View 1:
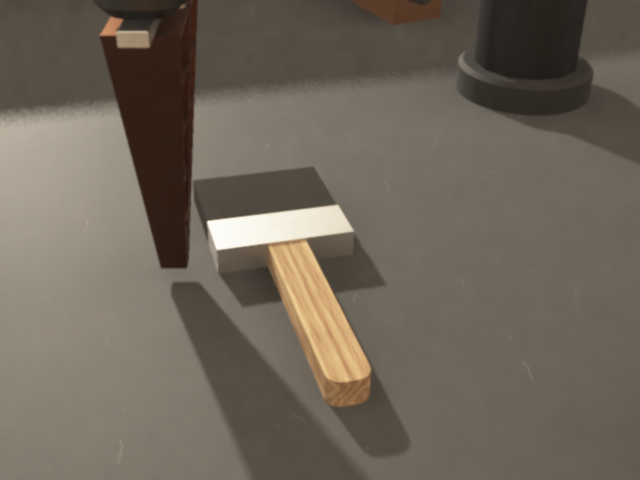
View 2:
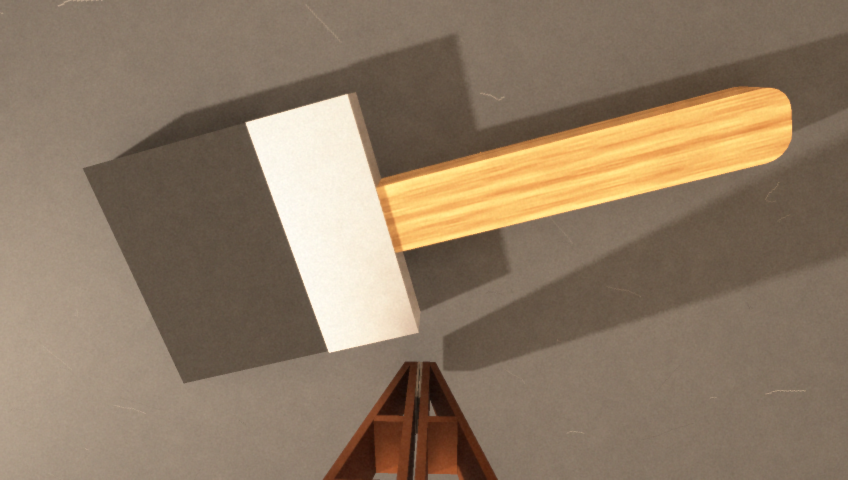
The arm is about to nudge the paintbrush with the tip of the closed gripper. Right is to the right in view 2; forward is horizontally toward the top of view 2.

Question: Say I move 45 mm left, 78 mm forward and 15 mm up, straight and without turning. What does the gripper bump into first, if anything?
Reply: The paintbrush

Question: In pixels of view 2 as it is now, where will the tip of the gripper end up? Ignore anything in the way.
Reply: (217, 116)

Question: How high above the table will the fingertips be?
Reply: 21 mm
